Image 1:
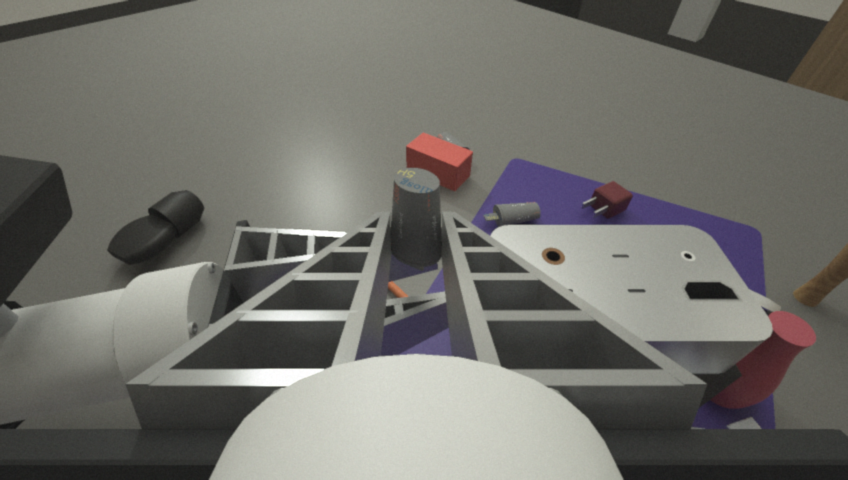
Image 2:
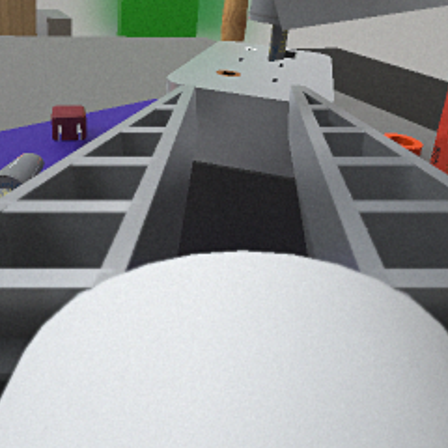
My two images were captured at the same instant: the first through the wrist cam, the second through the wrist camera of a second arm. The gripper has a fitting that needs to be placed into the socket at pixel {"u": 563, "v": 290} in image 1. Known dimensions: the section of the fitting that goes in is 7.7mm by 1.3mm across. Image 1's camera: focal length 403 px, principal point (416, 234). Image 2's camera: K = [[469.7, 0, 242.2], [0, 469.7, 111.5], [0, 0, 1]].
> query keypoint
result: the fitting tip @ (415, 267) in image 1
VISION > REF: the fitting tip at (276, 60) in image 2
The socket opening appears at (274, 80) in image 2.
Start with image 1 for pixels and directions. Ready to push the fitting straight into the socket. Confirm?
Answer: Not yet. Roll the fitting 27° anticlockwise, as seen from its upper end. Move the fitting 64 mm to the right and 25 mm further from the camera. Then slide it straight in.
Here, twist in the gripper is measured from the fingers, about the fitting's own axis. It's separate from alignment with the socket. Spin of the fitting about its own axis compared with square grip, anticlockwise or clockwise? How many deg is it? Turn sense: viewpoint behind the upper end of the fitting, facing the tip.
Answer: 27° clockwise
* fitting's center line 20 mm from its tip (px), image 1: (415, 233)
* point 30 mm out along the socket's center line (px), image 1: (583, 247)
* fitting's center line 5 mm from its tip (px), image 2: (278, 42)
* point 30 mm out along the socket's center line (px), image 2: (284, 11)
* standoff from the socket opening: 23 mm
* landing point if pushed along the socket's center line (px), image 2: (266, 133)
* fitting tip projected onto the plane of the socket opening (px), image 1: (415, 298)
